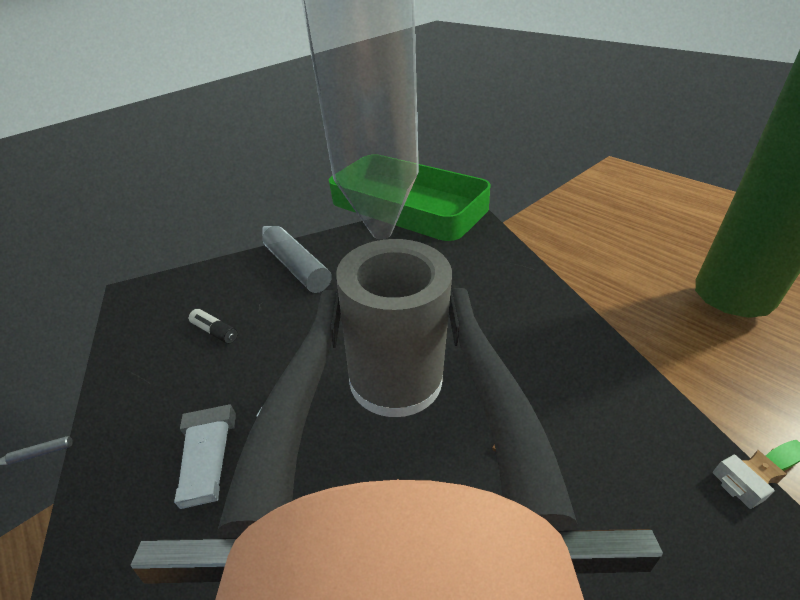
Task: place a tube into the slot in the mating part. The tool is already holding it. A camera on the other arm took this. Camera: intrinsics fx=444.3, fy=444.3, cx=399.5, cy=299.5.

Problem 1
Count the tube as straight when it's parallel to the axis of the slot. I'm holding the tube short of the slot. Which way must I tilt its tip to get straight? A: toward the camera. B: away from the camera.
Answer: A
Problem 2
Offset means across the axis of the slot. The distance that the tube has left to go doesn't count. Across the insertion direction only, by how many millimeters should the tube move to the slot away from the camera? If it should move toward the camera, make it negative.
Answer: +3.2 mm
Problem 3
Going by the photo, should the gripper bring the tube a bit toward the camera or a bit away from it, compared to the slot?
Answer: A bit away from the camera, 3.2 mm.
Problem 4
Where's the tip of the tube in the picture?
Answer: (382, 233)
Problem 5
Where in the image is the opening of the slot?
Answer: (394, 270)
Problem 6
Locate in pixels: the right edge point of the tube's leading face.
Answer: (391, 233)
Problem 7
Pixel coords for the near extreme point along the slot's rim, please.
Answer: (395, 295)
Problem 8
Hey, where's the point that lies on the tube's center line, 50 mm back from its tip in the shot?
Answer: (366, 82)
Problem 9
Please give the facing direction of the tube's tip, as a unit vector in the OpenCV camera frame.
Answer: [0.05, 0.70, 0.71]
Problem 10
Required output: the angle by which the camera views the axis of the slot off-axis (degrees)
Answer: 53 deg
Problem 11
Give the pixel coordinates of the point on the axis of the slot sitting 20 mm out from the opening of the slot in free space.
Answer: (393, 225)
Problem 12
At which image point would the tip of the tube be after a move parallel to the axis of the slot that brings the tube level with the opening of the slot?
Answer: (383, 276)
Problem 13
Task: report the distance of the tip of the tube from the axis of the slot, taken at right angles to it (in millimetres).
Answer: 5.2 mm
